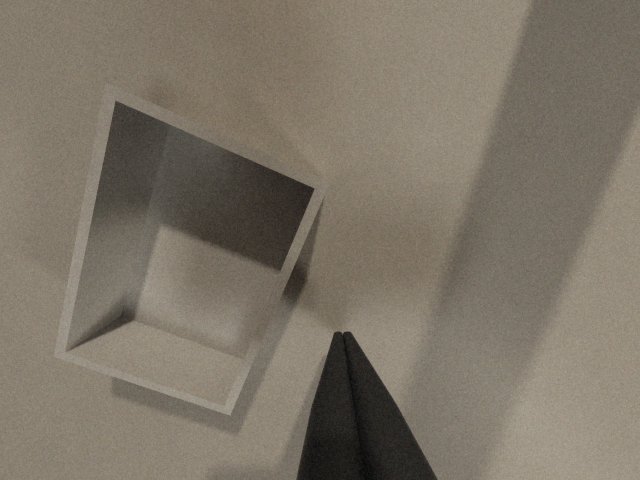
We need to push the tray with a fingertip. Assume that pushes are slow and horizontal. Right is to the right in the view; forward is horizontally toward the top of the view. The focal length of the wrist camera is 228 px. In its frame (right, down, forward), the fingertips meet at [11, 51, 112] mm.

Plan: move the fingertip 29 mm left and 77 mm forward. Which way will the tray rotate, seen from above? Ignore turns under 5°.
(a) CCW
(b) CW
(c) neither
a
